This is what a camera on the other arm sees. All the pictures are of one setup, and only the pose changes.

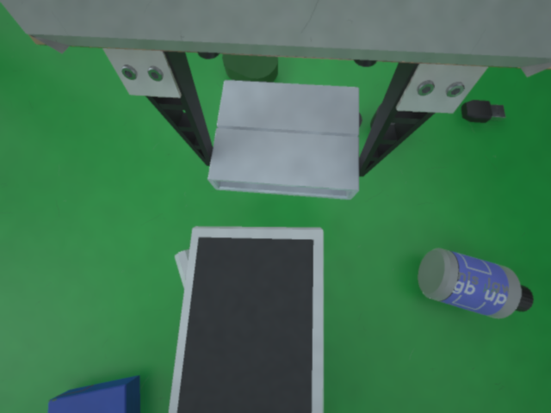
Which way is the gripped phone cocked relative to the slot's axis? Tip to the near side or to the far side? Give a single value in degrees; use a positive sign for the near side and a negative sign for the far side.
1
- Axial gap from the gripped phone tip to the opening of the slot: 19 mm

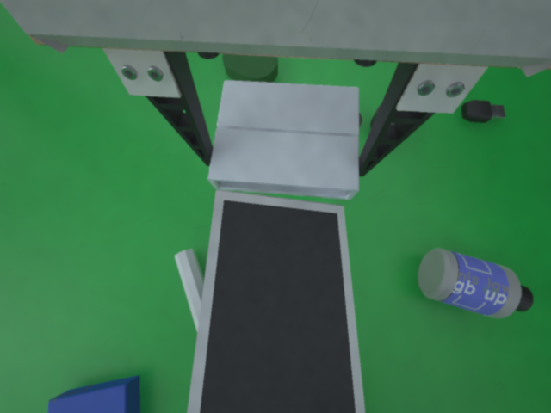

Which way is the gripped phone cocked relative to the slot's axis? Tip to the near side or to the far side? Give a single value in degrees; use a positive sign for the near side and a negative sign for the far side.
-9
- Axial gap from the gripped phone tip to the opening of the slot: 5 mm

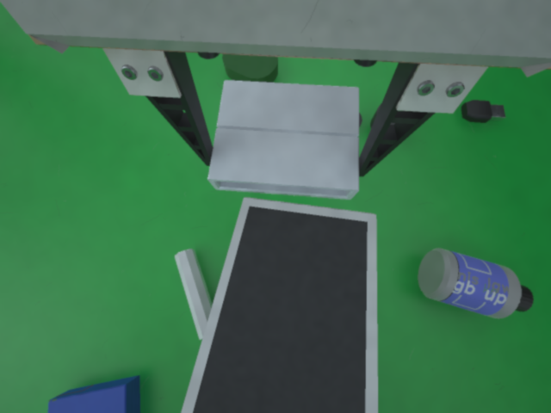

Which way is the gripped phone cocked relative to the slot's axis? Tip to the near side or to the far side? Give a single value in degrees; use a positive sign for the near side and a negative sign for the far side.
-14
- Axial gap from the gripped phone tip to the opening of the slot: 7 mm

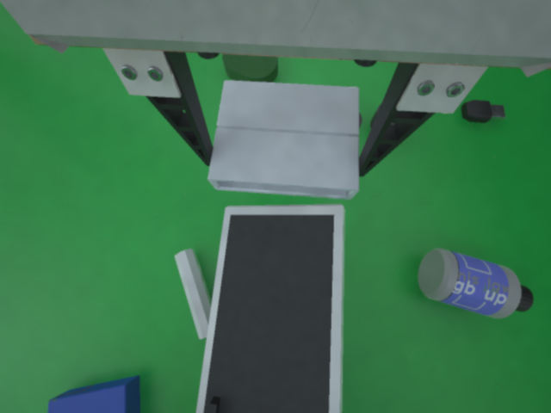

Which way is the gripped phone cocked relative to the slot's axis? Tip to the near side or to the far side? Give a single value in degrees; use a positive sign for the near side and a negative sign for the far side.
0
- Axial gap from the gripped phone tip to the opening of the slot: 6 mm

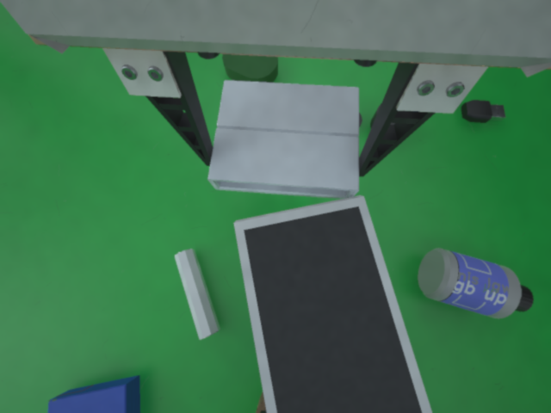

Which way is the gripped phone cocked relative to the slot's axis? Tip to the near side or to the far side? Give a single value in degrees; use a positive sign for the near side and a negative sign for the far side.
1
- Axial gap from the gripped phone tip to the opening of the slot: 9 mm

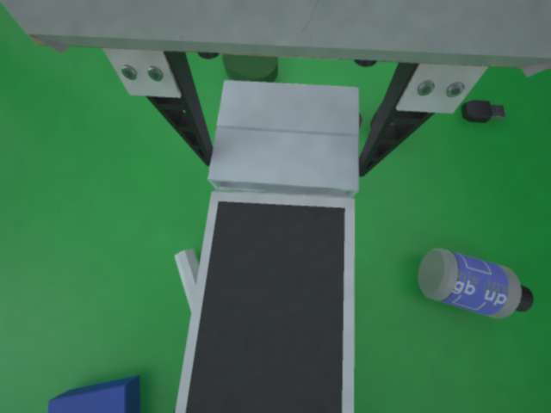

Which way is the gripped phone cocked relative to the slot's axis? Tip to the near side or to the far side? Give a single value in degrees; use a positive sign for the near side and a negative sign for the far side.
0
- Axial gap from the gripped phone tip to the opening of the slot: 5 mm

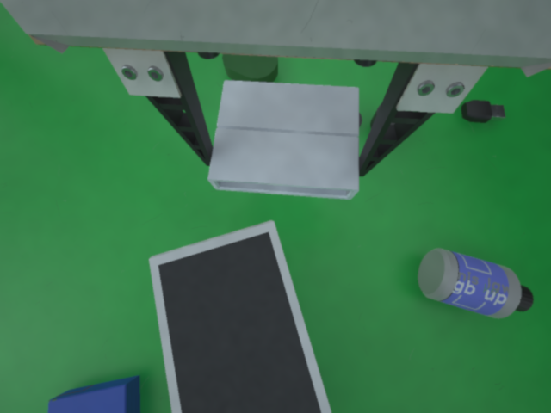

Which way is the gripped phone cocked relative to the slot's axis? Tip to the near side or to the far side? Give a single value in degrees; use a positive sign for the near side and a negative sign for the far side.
-4
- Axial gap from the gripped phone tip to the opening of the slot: 25 mm

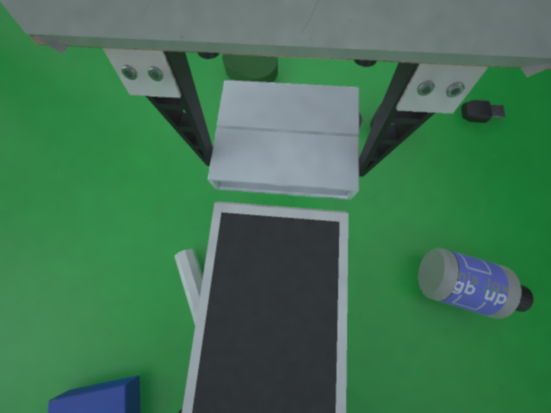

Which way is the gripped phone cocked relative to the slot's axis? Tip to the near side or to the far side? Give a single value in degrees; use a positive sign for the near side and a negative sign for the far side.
0
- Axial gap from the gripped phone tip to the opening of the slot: 9 mm
